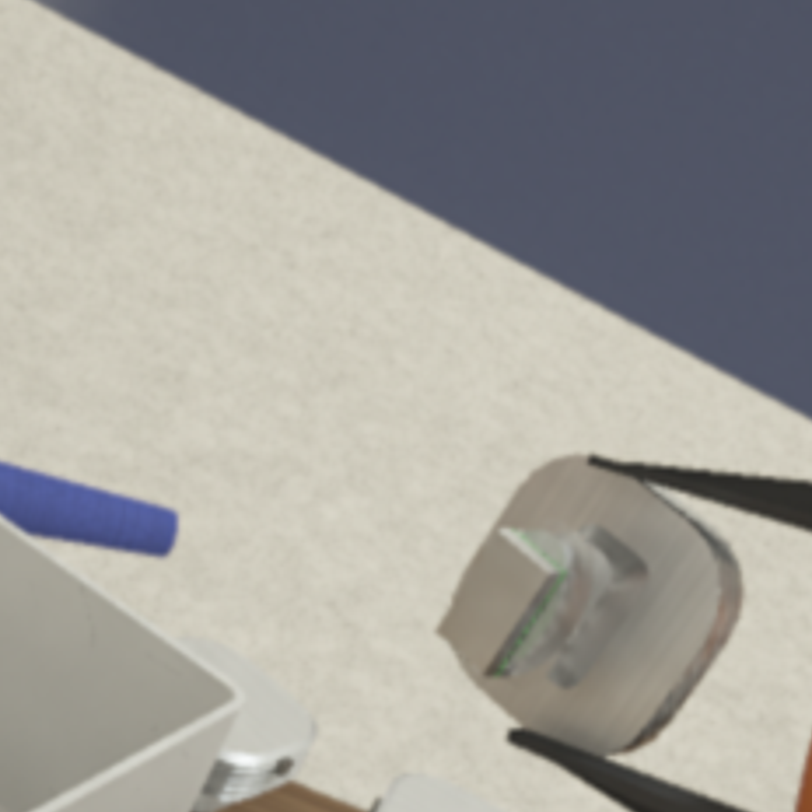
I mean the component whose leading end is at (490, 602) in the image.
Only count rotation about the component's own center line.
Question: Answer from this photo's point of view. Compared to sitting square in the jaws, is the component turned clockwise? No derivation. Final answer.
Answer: yes
